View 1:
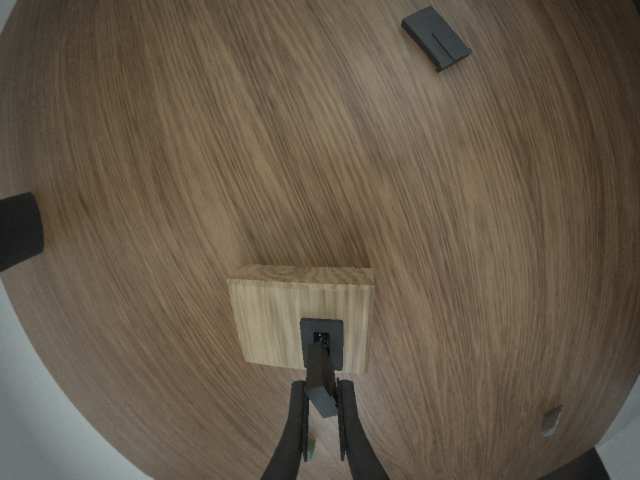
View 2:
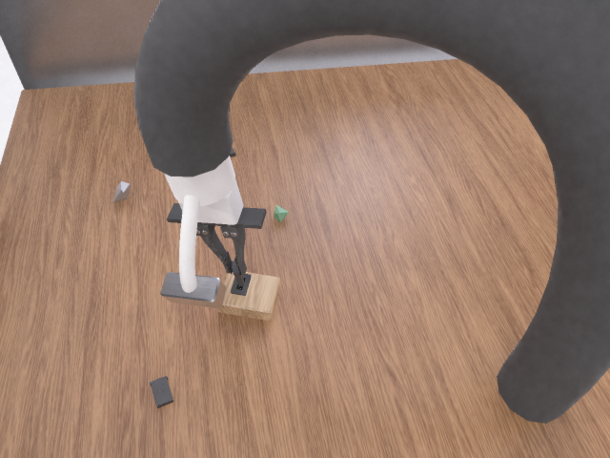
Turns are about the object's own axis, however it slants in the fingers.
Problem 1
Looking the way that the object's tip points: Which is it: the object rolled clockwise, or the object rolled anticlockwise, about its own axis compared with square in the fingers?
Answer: Anticlockwise
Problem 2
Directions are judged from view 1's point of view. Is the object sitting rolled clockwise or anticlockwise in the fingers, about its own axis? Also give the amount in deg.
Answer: Anticlockwise, 19.9°
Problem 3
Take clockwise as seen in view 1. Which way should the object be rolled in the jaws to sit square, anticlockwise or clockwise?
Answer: Clockwise
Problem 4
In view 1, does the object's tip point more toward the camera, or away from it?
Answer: Away
